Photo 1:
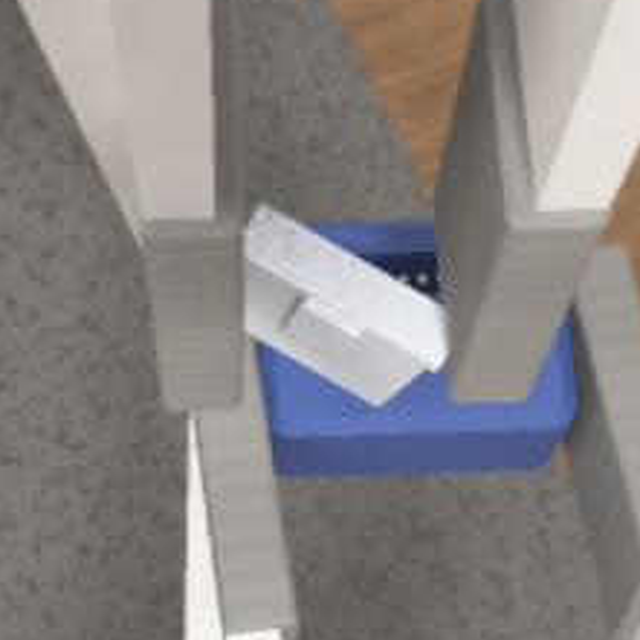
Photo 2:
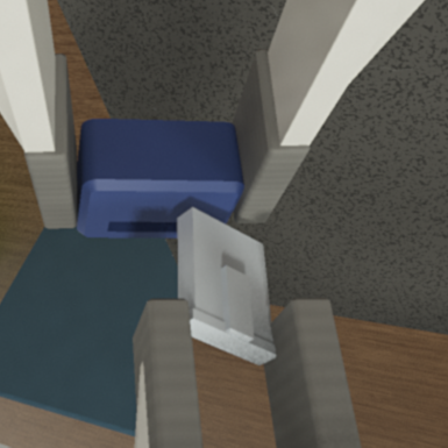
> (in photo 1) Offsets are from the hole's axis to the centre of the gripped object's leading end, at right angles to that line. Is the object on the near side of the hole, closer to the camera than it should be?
Yes
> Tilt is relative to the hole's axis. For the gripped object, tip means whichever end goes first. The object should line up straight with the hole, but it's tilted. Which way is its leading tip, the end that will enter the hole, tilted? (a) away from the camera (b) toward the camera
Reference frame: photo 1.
a
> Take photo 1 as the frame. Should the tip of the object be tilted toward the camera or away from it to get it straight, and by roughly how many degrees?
Toward the camera, 8°
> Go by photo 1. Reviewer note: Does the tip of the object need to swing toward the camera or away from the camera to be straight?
The tip needs to swing 8° toward the camera.
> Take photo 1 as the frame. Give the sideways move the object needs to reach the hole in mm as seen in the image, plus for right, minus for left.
+9.8 mm
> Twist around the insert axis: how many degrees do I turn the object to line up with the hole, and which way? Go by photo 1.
30°, counterclockwise
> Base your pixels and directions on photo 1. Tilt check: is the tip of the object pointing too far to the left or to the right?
left
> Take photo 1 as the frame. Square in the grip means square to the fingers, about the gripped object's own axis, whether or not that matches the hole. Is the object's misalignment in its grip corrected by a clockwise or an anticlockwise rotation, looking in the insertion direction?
Anticlockwise
